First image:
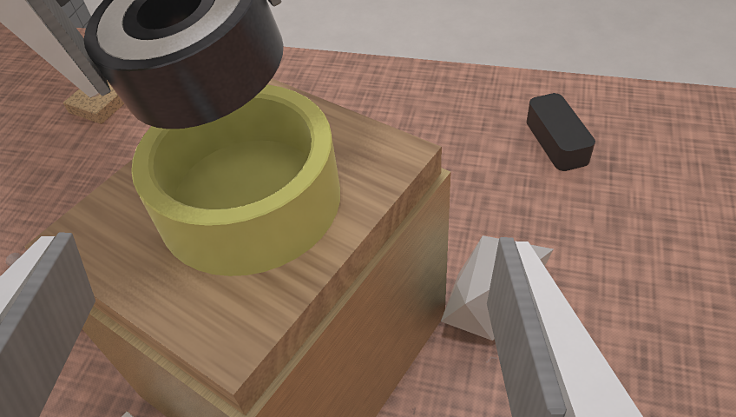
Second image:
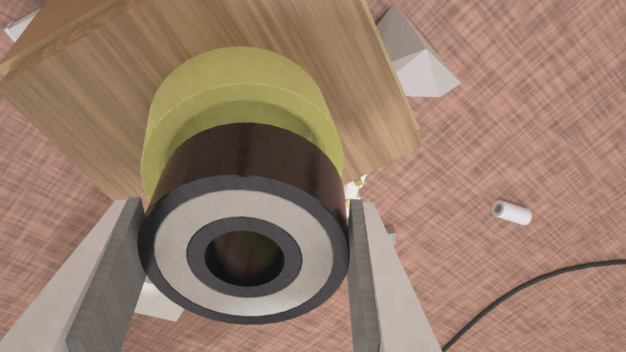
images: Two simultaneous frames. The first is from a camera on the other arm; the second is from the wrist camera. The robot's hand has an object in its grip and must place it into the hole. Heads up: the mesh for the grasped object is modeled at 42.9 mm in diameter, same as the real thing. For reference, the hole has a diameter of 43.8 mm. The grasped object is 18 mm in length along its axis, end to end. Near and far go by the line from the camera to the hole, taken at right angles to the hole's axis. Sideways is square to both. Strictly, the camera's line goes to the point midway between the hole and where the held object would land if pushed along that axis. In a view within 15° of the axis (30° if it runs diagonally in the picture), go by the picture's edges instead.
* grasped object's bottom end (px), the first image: (203, 66)
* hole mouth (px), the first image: (231, 146)
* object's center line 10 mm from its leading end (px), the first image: (185, 35)
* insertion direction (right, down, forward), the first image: [0.07, 0.65, 0.76]
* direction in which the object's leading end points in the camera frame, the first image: [0.22, 0.58, 0.79]
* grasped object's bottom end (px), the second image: (252, 201)
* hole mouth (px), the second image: (245, 174)
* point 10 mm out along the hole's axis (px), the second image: (248, 197)
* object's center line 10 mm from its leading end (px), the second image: (248, 231)
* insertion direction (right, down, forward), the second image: [-0.17, -0.59, 0.79]
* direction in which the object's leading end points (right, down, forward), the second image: [-0.01, -0.60, 0.80]
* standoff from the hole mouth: 21 mm
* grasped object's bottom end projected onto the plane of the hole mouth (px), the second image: (246, 150)
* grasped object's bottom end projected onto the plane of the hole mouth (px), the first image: (224, 129)

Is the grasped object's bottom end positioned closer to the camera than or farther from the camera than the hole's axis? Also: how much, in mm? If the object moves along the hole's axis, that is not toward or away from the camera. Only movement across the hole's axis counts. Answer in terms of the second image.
8 mm closer

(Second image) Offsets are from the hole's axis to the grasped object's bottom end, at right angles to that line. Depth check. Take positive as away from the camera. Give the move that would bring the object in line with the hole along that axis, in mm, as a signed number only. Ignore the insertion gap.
+8

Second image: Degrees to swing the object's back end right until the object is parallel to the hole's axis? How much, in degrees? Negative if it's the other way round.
9

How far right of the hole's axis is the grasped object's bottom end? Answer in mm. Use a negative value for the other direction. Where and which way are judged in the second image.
1

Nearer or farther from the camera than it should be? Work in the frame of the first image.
farther

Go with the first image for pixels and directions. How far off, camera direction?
8 mm too far from the camera.

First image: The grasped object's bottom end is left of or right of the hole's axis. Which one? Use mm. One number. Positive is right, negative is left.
0
